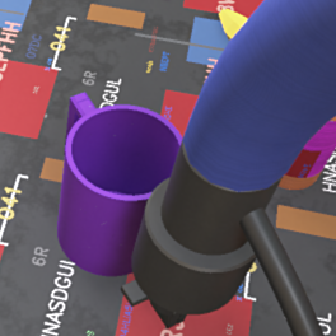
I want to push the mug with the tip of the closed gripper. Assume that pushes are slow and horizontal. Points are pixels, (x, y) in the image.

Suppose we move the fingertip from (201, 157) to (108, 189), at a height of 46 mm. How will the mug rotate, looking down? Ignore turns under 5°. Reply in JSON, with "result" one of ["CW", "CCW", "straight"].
{"result": "straight"}
